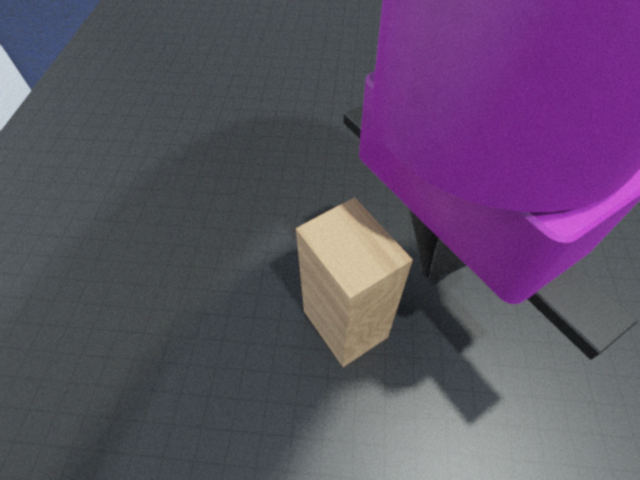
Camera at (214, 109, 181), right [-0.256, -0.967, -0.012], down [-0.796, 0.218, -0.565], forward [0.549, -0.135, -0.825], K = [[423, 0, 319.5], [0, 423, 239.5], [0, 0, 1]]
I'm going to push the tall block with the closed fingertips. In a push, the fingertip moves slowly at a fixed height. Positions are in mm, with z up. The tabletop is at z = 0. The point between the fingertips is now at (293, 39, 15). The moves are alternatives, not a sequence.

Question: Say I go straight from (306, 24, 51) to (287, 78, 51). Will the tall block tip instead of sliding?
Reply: Yes

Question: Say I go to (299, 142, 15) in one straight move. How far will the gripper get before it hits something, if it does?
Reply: About 18 mm

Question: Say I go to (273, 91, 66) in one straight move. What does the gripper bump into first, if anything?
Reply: The tall block
